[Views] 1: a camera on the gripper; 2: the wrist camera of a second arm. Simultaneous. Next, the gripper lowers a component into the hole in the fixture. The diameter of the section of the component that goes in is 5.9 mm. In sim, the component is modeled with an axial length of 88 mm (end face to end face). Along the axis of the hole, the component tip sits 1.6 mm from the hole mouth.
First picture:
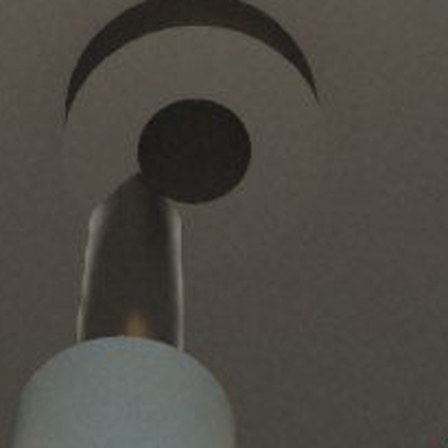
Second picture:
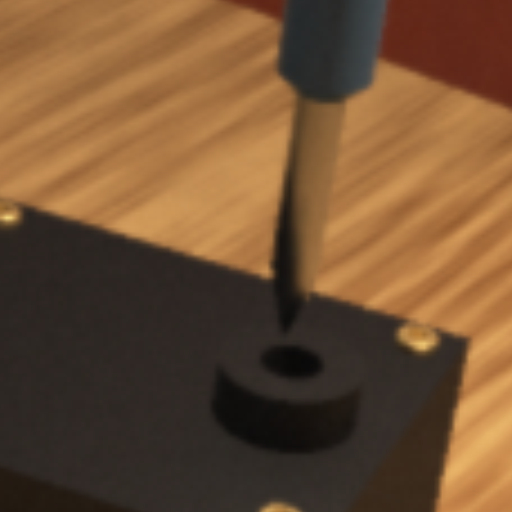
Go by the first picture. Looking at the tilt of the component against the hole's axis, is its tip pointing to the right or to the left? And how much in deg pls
Right, 1 degree
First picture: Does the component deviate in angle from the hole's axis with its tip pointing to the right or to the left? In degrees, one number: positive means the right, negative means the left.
1
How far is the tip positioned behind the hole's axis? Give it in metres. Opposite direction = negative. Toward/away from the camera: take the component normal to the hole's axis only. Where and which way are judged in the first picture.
0.0011
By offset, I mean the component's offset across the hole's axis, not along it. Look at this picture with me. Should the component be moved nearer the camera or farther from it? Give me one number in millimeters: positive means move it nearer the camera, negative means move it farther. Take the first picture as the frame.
+1.1 mm
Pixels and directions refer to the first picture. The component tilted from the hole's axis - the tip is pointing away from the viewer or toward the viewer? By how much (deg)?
Away, 1 degree
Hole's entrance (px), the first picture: [194, 152]
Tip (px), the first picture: [138, 178]
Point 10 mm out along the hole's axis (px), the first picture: [199, 213]
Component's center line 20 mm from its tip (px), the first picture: [130, 313]
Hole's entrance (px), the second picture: [291, 361]
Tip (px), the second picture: [284, 333]
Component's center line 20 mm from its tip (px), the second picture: [308, 181]
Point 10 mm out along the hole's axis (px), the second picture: [302, 288]
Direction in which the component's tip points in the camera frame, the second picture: [-0.09, 0.77, 0.64]
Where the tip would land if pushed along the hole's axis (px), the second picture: [282, 344]
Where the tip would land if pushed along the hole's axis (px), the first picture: [138, 169]
